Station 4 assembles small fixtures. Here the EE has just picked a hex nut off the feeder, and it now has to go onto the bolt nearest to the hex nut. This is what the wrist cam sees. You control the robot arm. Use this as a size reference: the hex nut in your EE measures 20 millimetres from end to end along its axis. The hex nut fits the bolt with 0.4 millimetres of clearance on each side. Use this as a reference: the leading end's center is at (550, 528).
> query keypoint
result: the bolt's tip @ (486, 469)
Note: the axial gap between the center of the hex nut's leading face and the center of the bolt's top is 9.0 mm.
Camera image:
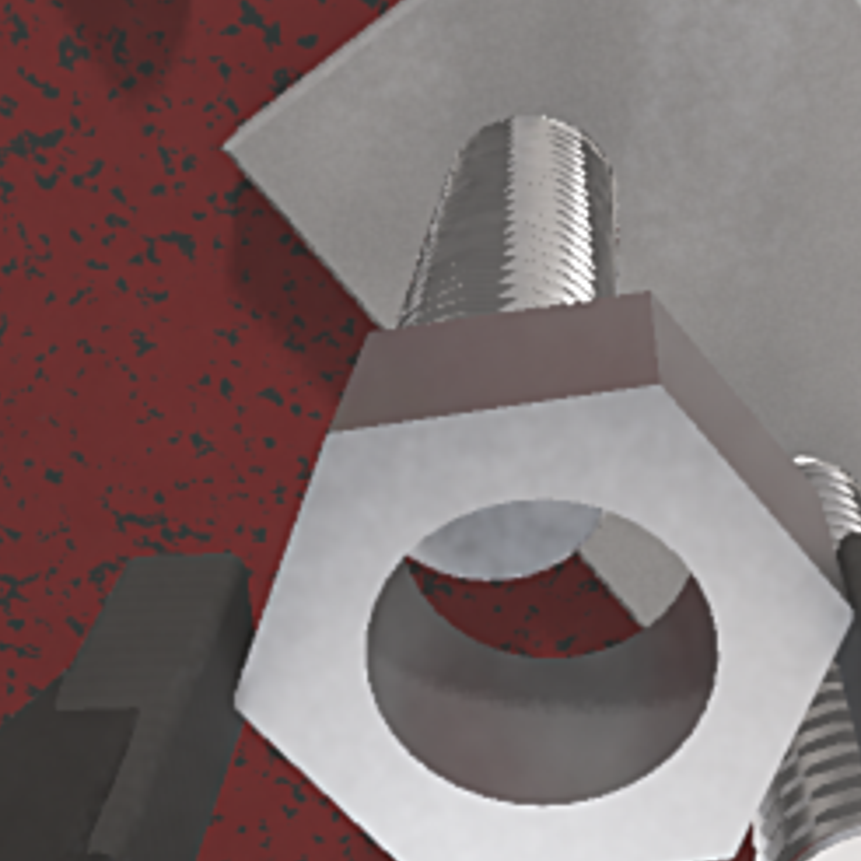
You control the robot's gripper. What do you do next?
Swing the hex nut's tail end 2.2° away from the camera, pivoting on its leading end. Move the hex nut 6.0 mm left. Then slide it straight on.
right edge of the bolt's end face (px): (609, 483)
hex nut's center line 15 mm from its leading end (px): (545, 619)
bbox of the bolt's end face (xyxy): [361, 355, 610, 577]
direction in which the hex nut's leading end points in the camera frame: [-0.04, -0.35, 0.93]
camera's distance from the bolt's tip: 13.8 cm
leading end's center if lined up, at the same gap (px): (478, 519)
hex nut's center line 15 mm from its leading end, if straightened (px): (543, 626)
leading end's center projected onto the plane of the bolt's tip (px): (554, 478)
